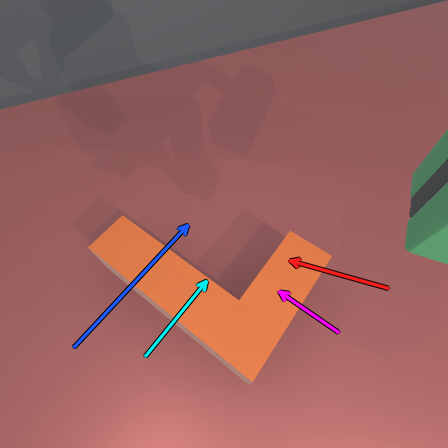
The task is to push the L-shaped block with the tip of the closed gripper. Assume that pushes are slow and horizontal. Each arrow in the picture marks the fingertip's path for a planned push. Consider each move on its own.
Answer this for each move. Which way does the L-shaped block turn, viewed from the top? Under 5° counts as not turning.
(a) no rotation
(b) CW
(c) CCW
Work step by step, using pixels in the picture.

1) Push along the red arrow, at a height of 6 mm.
Center of mass: [213, 292]
Path: [387, 288] to [290, 260]
Looking along the push, its line passes 40 mm right of the center of mass.
Pushing on the right turns it counterclockwise.
Answer: c

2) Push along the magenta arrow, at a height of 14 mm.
Center of mass: [213, 292]
Path: [338, 332] to [280, 292]
Looking along the push, its line passes 26 mm right of the center of mass.
Pushing on the right turns it counterclockwise.
Answer: c
